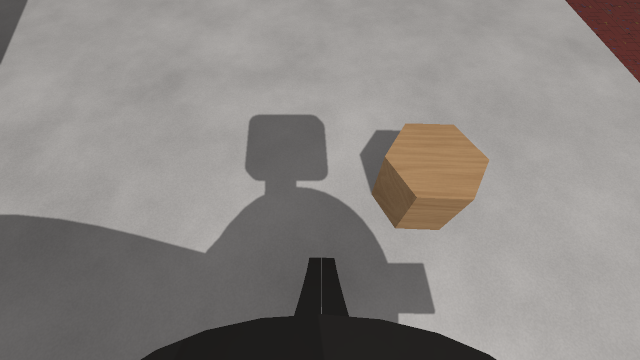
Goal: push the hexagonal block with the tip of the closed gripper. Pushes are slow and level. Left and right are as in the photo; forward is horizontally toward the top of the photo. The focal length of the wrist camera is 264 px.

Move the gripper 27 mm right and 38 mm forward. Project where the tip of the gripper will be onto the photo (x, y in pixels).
(379, 180)

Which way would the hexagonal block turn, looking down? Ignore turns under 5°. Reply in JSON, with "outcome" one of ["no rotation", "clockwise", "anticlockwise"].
{"outcome": "clockwise"}
